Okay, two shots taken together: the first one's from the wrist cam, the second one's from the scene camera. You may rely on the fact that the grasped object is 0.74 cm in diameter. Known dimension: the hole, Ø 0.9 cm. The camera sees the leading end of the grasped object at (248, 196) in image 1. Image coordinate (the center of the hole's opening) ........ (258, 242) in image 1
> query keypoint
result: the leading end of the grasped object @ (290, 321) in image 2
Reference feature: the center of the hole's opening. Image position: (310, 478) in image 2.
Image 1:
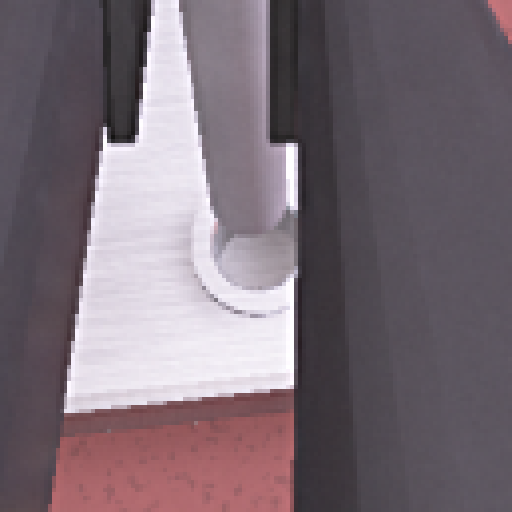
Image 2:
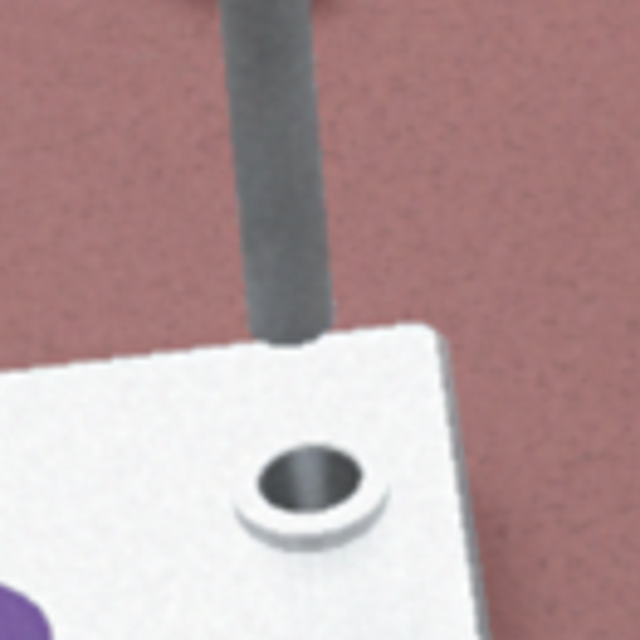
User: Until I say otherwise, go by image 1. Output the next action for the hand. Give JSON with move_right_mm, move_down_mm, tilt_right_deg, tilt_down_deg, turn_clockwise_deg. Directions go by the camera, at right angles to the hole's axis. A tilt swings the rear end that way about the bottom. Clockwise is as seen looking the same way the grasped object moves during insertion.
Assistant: {"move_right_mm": 0.5, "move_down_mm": 0.5, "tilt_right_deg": 0, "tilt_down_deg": 0, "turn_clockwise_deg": 0}
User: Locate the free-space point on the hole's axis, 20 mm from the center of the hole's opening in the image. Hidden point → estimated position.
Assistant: (252, 196)
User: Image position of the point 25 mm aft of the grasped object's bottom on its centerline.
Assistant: (242, 130)
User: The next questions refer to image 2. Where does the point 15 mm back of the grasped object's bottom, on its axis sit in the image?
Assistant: (279, 183)
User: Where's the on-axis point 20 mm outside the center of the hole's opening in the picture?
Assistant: (295, 300)
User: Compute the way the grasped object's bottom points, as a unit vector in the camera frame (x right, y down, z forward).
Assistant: [-0.01, 0.87, 0.49]
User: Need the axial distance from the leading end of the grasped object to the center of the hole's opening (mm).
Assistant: 18.1
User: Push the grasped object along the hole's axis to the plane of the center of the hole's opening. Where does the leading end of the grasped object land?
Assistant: (304, 482)
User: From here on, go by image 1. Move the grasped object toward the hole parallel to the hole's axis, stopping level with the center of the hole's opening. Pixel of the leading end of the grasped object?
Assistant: (253, 237)
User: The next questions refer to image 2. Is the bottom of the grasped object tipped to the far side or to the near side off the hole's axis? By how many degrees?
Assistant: 0°
